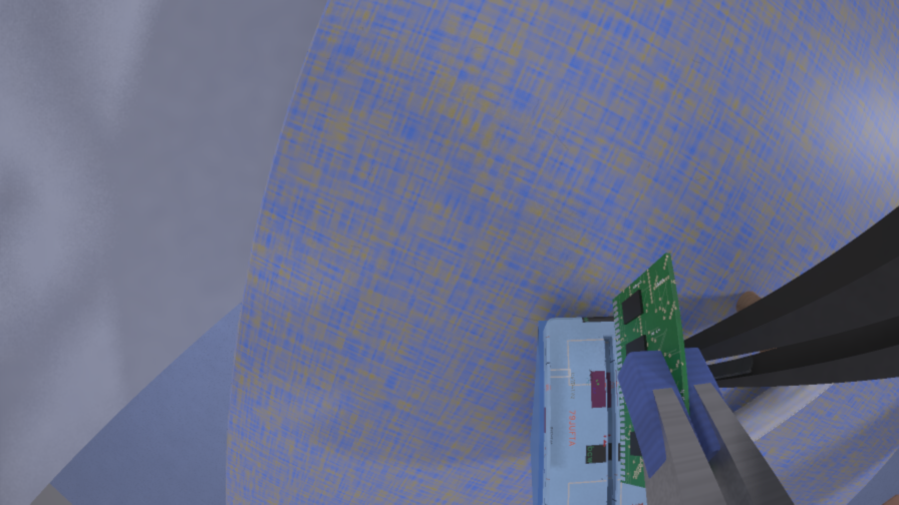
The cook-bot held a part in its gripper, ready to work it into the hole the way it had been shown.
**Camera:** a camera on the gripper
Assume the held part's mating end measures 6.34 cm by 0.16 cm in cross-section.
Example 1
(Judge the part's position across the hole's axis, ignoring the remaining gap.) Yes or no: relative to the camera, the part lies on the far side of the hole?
Yes

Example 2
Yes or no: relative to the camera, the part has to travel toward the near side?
Yes

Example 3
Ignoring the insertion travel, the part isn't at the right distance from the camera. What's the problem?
It's too far from the camera.

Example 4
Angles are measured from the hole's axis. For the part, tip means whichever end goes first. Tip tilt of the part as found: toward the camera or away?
As found, the tip is tilted 8° toward the camera.

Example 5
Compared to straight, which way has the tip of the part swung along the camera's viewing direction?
Toward the camera

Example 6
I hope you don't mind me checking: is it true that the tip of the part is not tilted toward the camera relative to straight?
No

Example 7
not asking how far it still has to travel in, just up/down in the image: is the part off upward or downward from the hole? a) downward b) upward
b

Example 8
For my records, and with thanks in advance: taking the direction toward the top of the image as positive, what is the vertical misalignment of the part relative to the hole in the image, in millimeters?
+11.5 mm
